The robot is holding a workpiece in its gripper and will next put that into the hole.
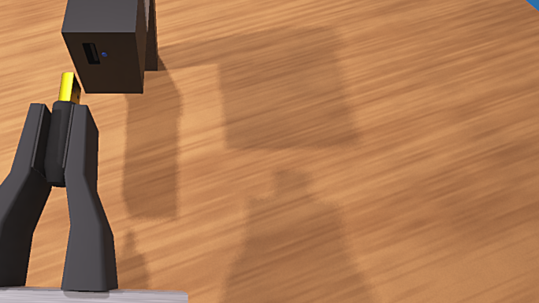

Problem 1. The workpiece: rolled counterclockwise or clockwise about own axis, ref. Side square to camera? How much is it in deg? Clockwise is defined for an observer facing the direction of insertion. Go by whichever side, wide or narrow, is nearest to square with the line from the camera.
counterclockwise, 18°
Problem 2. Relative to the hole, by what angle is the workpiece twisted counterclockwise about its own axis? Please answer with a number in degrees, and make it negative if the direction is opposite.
-1
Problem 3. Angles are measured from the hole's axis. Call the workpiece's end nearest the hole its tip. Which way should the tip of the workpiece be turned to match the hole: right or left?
Right
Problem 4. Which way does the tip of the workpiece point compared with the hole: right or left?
Left
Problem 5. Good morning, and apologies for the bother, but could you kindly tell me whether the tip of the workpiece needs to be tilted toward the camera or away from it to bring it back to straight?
Away
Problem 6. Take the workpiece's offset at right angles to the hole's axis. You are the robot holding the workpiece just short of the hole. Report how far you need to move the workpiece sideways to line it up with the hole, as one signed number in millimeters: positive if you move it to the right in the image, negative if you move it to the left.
+5.6 mm
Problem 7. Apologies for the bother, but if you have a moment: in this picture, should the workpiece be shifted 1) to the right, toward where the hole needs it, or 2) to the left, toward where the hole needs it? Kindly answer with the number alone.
1
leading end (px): (72, 80)
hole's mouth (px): (91, 54)
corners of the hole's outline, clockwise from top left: (81, 43), (94, 43), (100, 64), (88, 64)
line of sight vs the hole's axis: 50°
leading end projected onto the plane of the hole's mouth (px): (77, 53)
